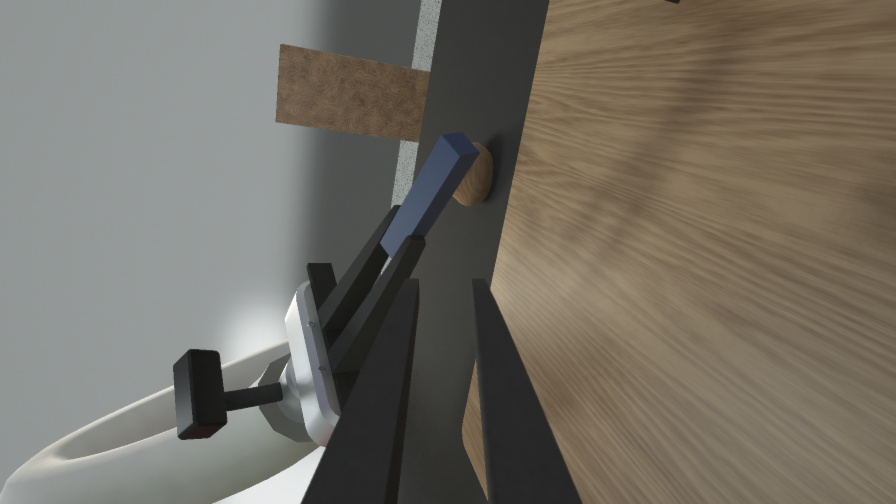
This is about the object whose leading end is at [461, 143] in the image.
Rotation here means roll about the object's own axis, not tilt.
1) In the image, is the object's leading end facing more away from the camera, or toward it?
toward
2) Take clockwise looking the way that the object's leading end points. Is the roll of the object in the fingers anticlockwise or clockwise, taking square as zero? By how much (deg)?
19 deg clockwise
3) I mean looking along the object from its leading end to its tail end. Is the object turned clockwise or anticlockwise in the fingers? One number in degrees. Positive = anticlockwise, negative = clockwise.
19
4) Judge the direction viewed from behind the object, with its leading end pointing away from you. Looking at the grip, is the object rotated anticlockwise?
no
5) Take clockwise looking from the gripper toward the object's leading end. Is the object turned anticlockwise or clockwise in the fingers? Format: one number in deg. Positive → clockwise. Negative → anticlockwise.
19
